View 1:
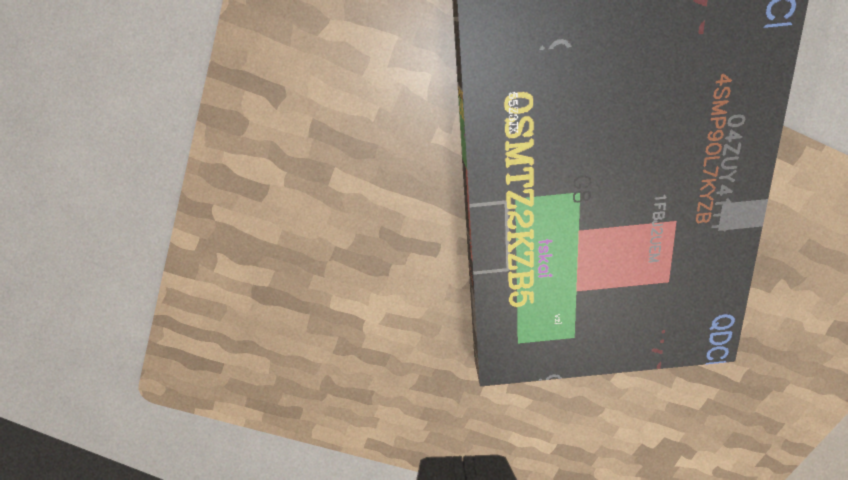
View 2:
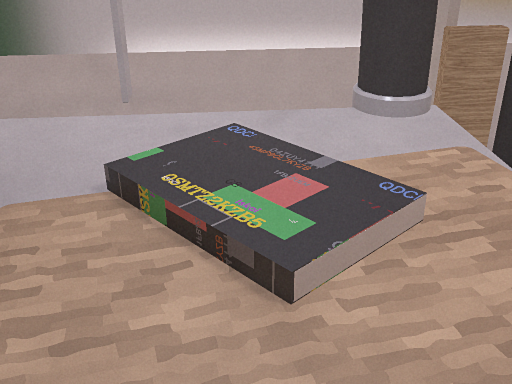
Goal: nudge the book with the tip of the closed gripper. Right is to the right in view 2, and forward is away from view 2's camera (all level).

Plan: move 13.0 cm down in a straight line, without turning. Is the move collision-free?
Yes
